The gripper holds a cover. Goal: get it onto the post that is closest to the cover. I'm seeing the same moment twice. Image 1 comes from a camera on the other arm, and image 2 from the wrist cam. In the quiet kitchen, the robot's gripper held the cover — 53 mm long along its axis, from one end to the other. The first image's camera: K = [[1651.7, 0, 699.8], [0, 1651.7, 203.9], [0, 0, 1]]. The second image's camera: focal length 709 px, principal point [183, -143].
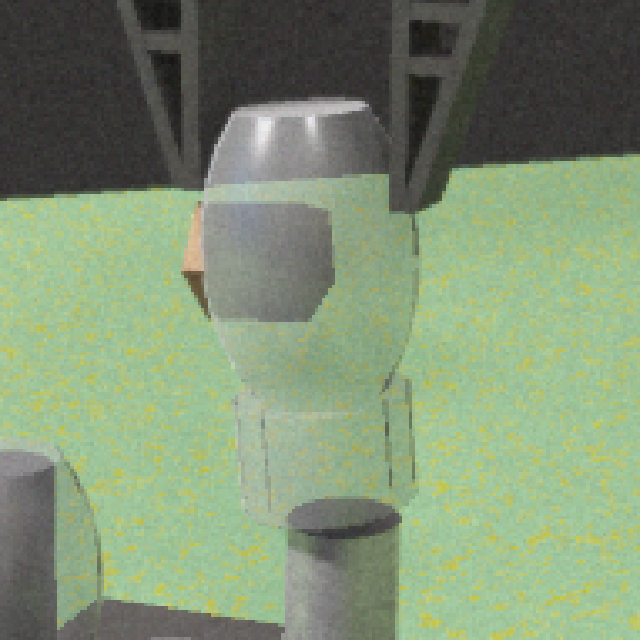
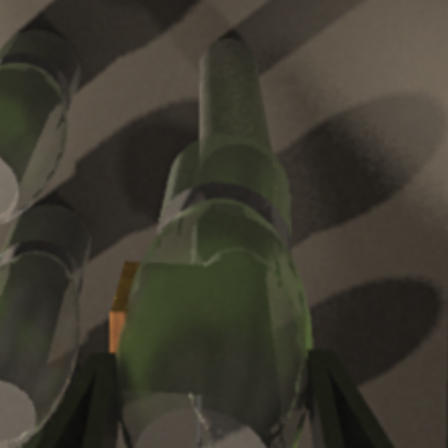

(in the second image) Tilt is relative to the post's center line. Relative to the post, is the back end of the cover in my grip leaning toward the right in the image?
No

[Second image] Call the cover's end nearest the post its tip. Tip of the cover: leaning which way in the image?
Right
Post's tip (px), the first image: [344, 517]
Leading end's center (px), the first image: [331, 498]
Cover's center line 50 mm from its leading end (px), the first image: [302, 130]
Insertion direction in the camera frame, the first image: [-0.07, 0.98, 0.19]
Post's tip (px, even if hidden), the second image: [238, 179]
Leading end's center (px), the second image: [228, 188]
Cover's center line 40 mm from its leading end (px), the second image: [211, 372]
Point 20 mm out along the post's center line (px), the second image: [243, 250]
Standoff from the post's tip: 2.5 mm
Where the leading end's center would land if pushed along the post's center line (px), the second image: [228, 180]
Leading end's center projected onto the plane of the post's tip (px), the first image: [330, 515]
